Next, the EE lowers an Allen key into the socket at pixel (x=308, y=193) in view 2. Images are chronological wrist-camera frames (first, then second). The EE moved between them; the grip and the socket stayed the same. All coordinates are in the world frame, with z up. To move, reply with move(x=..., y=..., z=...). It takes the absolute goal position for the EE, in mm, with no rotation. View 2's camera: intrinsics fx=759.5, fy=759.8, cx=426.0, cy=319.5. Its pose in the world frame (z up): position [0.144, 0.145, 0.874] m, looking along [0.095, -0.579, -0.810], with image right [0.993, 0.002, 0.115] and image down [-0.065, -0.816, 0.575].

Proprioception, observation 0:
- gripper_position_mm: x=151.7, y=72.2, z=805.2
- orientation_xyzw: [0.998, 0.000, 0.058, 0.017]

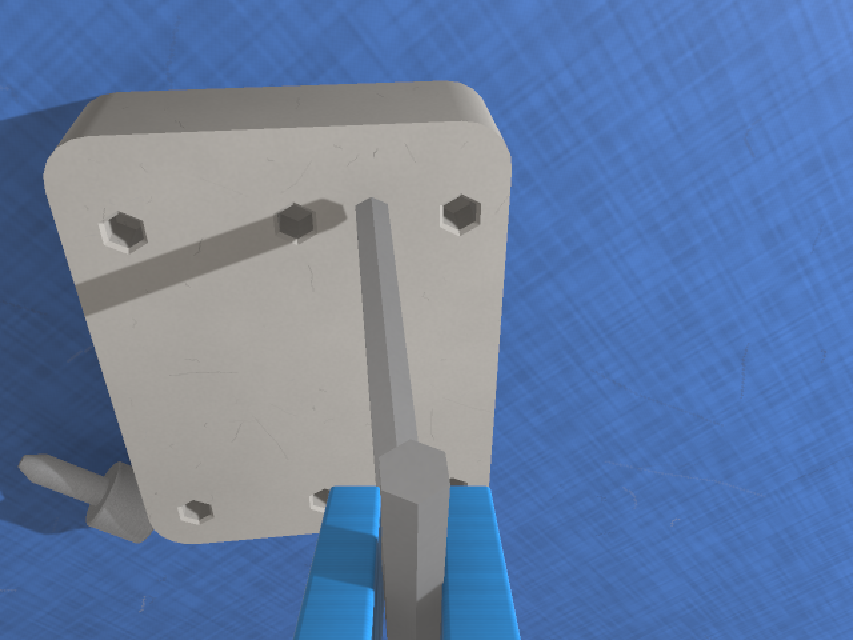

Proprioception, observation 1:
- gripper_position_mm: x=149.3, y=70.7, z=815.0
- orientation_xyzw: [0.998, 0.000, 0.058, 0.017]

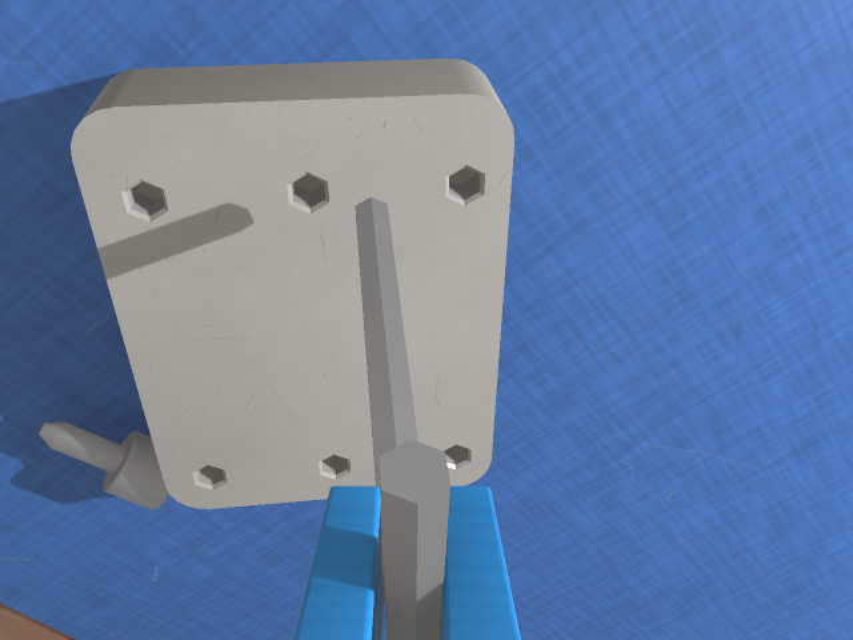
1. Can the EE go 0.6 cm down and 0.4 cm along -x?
move(x=145.3, y=70.7, z=809.0)
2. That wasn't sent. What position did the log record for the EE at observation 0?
x=151.7, y=72.2, z=805.2
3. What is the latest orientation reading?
[0.998, 0.000, 0.058, 0.017]
